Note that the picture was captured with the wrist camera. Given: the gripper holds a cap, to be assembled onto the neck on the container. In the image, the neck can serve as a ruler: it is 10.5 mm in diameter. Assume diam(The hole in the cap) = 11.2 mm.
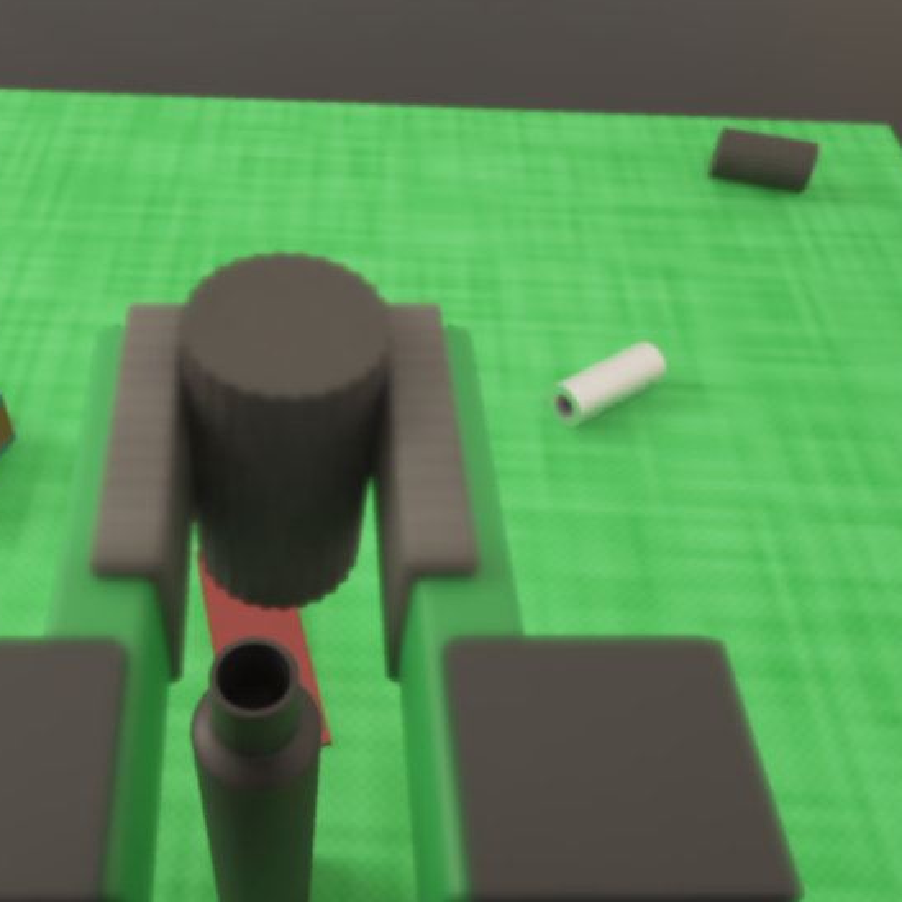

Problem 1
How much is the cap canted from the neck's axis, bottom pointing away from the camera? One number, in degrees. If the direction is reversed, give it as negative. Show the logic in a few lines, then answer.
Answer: Bottom at (278, 540)
20 mm back along its center line: (283, 395)
If it were straight, that would be at (277, 392)
The difference has a component of 2.4 px toward the camera
At about 9.2 px/mm, that's 2.4 / 9.2 = 0.3 mm
Its upper end leans asin(0.3 / 20) = 1° that way, so its bottom points away from the camera
Answer: 1
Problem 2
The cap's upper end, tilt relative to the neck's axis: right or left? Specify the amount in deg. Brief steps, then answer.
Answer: Bottom at (278, 540)
20 mm back along its center line: (283, 395)
If it were straight, that would be at (277, 392)
The difference has a component of 5.8 px right
At about 12.71 px/mm, that's 5.8 / 12.71 = 0.5 mm
Its upper end leans asin(0.5 / 20) = 1° that way, so its bottom points left
Answer: right, 1°
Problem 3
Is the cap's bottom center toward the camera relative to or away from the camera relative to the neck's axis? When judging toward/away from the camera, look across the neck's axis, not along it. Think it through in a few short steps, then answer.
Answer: Bottom at (278, 540), neck at (253, 675)
Gap along the axis ≈ 24.7 mm
Pushed straight on, it lands at (278, 665)
Its miss has a component of 9.7 px away from the camera
Scale that way ≈ 7.9 px/mm
Offset = 9.7 / 7.9 = 1.2 mm
Answer: away
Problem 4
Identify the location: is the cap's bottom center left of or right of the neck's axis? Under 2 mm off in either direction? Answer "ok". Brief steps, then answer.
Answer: Bottom at (278, 540), neck at (253, 675)
Gap along the axis ≈ 24.7 mm
Pushed straight on, it lands at (278, 665)
Its miss has a component of 25.3 px right
Scale that way ≈ 8.78 px/mm
Offset = 25.3 / 8.78 = 2.9 mm
Answer: right
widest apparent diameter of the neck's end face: 92 px
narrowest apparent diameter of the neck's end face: 82 px
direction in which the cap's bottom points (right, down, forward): [-0.03, 0.62, 0.79]
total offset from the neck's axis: 3.1 mm
